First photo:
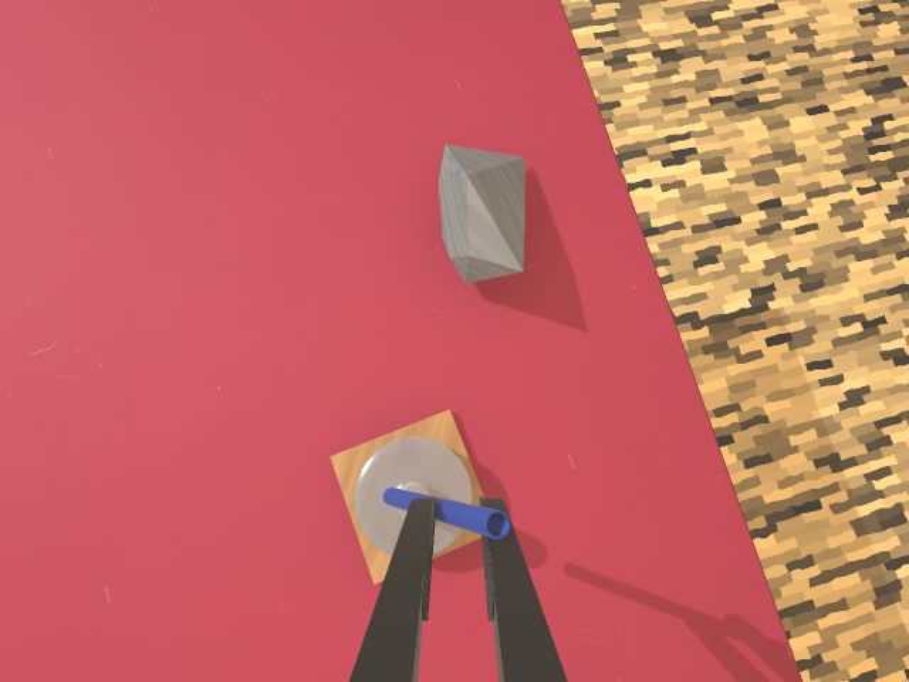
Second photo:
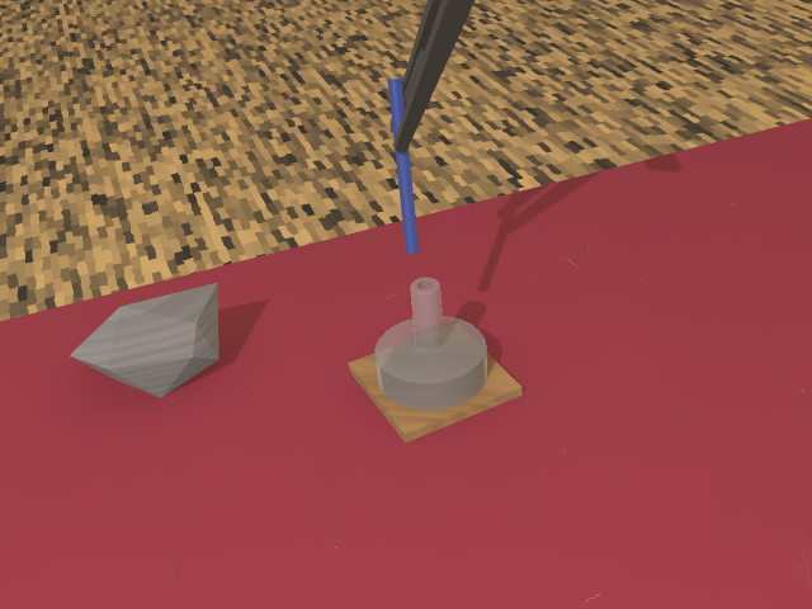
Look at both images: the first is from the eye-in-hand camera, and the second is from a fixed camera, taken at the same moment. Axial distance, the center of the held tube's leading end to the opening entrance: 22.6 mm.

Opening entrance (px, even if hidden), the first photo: (414, 504)
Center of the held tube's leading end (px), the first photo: (391, 496)
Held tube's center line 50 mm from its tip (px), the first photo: (453, 513)
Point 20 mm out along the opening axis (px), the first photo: (415, 510)
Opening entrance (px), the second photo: (425, 284)
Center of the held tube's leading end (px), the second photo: (412, 252)
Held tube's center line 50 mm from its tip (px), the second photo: (400, 134)
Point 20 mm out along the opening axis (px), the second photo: (421, 246)
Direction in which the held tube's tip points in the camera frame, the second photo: [0.10, 0.96, 0.24]
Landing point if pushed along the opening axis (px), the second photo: (416, 296)
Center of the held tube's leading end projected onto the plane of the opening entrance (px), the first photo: (393, 491)
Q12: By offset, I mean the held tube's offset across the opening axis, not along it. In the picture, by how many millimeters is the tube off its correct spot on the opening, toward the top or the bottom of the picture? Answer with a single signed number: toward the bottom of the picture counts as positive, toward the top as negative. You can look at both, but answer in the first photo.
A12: -4.8 mm
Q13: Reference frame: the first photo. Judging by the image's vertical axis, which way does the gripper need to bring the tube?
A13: Down
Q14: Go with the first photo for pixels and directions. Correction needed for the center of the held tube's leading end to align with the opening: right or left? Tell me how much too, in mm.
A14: Right, 8.2 mm
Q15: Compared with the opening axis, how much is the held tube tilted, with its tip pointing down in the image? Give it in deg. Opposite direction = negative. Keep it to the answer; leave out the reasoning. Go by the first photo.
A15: 0
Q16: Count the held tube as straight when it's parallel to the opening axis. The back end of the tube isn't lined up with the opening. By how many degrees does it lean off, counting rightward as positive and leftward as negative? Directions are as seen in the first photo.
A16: +20°
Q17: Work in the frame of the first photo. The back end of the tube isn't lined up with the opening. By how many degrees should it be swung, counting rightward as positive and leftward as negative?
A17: -20°
